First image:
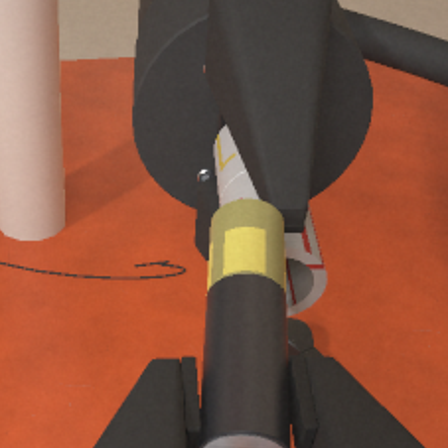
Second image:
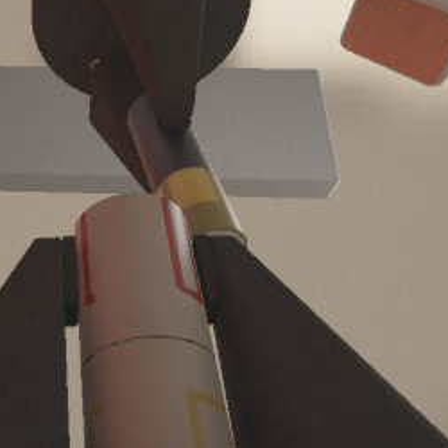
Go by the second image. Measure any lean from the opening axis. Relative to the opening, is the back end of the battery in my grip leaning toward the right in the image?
No
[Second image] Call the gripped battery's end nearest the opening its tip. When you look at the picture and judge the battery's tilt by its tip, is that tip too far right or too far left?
The tip is too far right.
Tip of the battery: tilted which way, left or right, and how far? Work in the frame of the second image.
7° to the right
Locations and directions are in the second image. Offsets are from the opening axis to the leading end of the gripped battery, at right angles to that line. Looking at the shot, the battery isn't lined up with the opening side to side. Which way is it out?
Right
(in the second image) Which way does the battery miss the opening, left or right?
right
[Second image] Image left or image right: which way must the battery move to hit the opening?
Image left
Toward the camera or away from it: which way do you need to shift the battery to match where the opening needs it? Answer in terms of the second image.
Toward
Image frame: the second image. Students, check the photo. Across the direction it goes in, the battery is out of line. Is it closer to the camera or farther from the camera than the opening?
Farther
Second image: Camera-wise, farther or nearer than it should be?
Farther
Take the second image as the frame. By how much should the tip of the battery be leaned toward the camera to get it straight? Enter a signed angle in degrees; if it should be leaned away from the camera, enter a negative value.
-4°
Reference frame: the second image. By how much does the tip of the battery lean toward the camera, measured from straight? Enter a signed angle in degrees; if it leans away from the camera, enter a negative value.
4°
